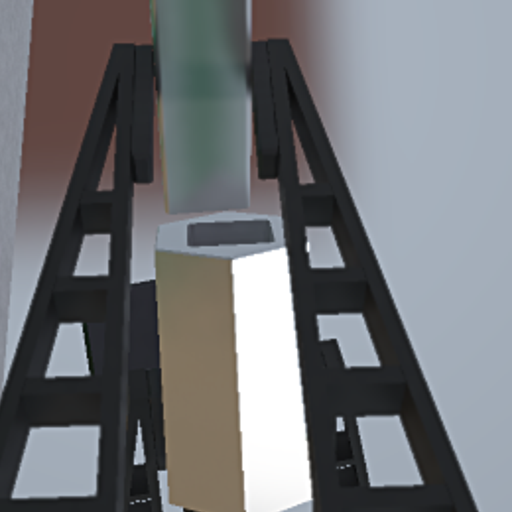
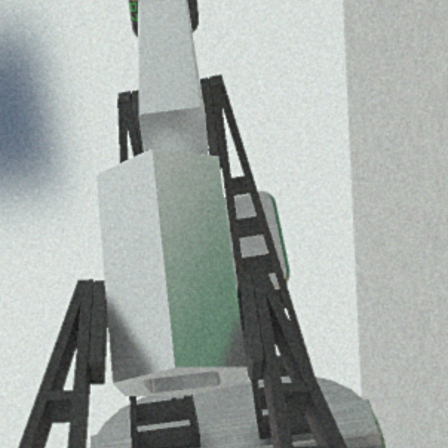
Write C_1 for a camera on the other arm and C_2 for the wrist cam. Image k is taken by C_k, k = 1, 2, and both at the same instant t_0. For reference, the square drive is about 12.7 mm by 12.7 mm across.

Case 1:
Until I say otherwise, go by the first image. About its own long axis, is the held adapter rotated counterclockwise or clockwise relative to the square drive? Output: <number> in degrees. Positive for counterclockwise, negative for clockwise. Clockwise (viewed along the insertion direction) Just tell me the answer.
3

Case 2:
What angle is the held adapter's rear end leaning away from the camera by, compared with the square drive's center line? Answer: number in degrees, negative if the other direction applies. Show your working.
Leading end at (229, 232)
30 mm back along its center line: (239, 419)
If it were straight, that would be at (231, 349)
The difference has a component of 86.7 px towards the camera
At about 5.34 px/mm, that's 86.7 / 5.34 = 16.2 mm
Its rear end leans asin(16.2 / 30) = 33° that way, so its leading end points away from the camera
=> -33

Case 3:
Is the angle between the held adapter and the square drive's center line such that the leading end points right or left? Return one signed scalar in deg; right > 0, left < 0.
-1

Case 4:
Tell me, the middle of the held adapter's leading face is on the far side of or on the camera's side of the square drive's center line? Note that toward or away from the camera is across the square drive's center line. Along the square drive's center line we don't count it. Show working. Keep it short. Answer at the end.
The first image: leading end at (229, 232), square drive at (204, 180)
The second image: leading end at (161, 180), square drive at (174, 140)
Let g be the gap along the axis, d the offset away from the first image's camera, and s the offset to the right in the first image
s ≈ 3.6 mm
In the first image it looks 8.0 mm out along the axis: 0.7 g - 0.72 d + 0.01 s = 8.0
In the second image it looks 7.3 mm out along the axis: 0.47 g - 0.88 d + 0.09 s = 7.3
Solving: g = 7.2 mm, d = -4.1 mm
=> camera's side

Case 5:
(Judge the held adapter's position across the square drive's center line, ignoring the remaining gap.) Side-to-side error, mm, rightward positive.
3.6 mm

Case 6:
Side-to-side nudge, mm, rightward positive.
-3.6 mm
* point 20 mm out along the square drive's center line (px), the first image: (207, 266)
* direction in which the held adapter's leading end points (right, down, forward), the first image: [-0.05, -0.99, -0.11]
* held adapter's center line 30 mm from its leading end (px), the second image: (177, 330)
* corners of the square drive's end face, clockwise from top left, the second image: (138, 114), (204, 106), (209, 164), (146, 172)
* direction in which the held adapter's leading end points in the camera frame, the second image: [-0.09, -0.95, 0.31]
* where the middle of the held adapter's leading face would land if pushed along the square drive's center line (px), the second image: (160, 161)
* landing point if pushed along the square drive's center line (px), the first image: (229, 199)

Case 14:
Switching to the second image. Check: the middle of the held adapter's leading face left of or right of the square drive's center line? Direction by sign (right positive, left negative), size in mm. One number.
-3.1

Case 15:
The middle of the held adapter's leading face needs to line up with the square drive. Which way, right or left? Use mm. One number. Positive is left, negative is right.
-3.1

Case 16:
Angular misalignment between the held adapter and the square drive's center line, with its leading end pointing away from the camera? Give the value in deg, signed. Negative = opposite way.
-33

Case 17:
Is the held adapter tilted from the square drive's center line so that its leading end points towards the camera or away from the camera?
towards
